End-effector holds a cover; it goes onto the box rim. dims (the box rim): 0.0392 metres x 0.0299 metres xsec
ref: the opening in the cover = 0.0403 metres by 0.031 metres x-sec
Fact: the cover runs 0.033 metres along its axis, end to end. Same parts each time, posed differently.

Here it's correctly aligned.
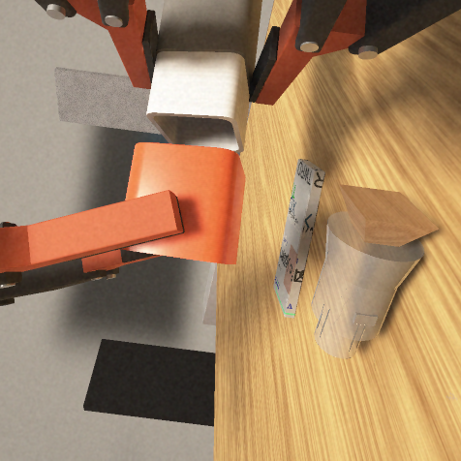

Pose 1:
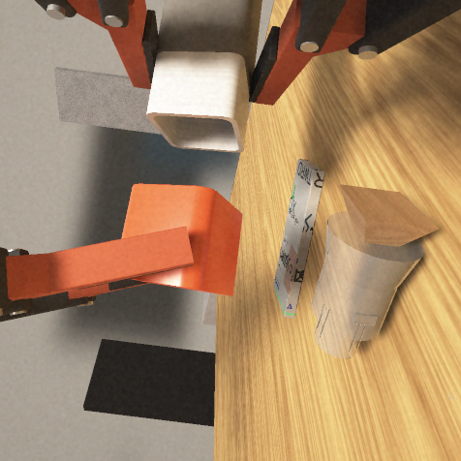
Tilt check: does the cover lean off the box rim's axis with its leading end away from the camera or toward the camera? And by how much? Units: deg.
Away, 5 deg
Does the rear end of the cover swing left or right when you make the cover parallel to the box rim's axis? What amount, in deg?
Right, 1 deg
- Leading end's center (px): [190, 201]

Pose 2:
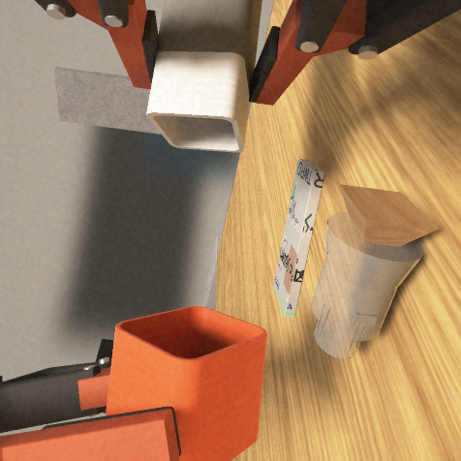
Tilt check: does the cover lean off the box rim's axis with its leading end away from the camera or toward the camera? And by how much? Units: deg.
Toward, 9 deg
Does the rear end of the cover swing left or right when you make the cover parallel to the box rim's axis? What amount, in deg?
Left, 2 deg
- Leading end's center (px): [194, 327]

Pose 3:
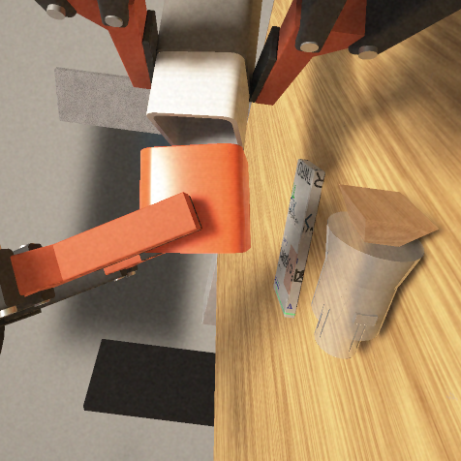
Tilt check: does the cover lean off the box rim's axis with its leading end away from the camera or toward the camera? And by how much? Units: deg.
Toward, 3 deg
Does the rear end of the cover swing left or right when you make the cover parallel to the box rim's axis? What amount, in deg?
Left, 8 deg
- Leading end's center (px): [199, 157]

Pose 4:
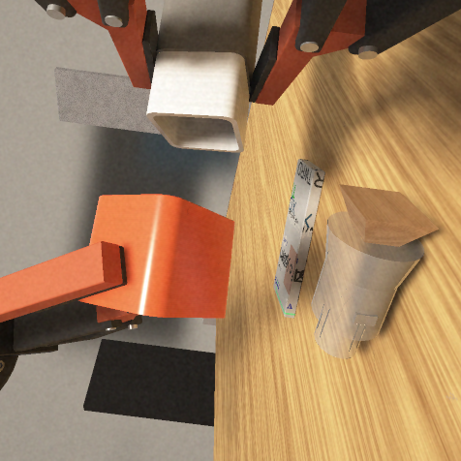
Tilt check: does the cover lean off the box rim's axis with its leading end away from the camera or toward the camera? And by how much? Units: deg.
Away, 4 deg
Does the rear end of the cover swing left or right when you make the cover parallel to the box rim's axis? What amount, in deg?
0 deg
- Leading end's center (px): [170, 210]

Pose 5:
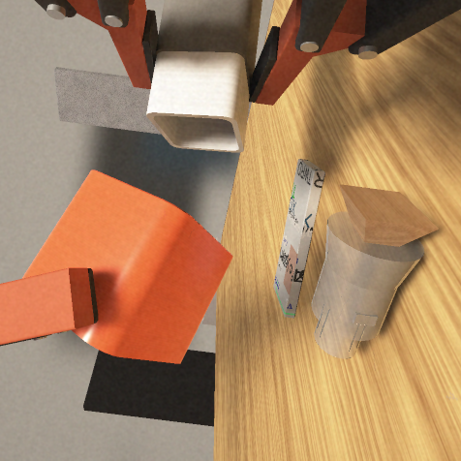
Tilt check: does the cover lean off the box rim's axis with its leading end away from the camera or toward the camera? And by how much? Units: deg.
Away, 3 deg
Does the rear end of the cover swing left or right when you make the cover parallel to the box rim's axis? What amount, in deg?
Right, 21 deg
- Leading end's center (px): [166, 216]

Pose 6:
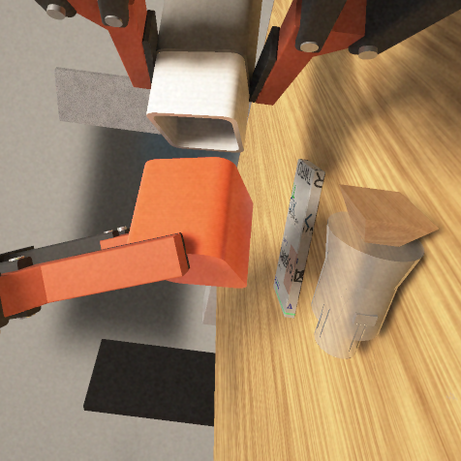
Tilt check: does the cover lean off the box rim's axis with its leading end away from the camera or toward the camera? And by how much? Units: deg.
Away, 15 deg
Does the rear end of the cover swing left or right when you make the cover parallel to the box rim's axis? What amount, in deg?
Right, 1 deg
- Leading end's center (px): [202, 185]

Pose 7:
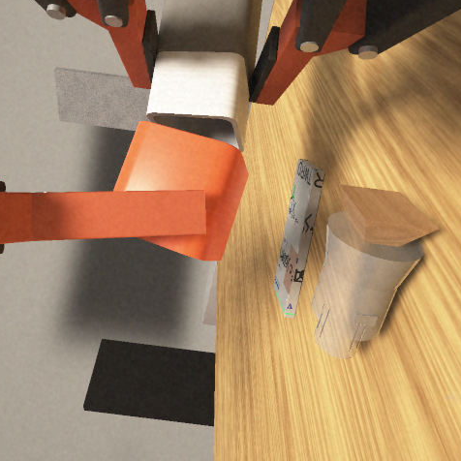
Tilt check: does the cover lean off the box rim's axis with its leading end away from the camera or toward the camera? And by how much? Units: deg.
Toward, 4 deg
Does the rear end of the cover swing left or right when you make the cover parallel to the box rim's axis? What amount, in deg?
Right, 11 deg
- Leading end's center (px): [198, 150]
